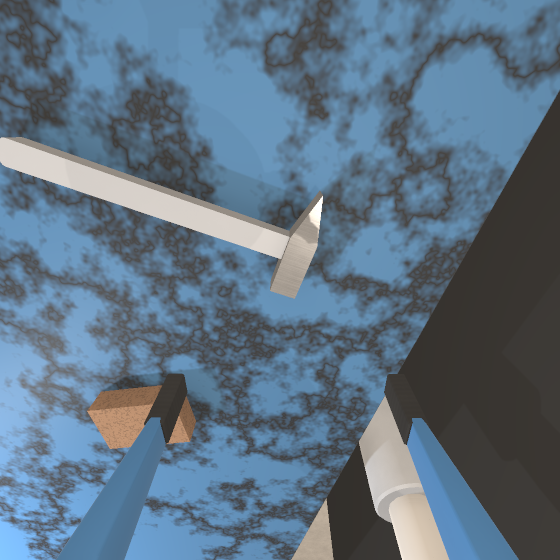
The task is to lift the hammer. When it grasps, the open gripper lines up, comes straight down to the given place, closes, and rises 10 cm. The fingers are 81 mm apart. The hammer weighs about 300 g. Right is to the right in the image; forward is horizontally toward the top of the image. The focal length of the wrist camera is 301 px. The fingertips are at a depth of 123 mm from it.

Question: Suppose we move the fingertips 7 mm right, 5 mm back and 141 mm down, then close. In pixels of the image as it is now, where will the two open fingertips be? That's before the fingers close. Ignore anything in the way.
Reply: [245, 261] and [342, 261]

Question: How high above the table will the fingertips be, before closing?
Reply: 9 mm

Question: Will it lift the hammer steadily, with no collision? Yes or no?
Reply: Yes

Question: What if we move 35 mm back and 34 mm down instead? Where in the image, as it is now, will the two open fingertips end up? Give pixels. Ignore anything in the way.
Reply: [212, 383] and [357, 384]

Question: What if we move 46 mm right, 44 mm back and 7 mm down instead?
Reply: [295, 441] and [461, 441]

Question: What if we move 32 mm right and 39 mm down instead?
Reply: [268, 328] and [423, 327]

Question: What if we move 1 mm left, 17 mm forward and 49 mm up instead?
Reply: [110, 480] and [452, 482]
